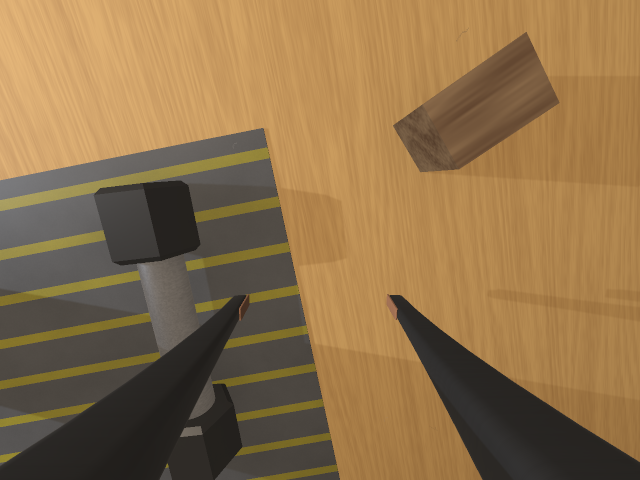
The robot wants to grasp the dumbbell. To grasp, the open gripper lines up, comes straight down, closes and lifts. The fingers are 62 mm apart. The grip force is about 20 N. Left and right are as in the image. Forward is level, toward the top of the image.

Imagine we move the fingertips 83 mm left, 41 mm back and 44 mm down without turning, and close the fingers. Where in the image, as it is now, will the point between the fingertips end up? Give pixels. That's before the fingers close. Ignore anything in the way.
(185, 332)

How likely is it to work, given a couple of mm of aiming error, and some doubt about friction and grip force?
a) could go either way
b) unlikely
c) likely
c
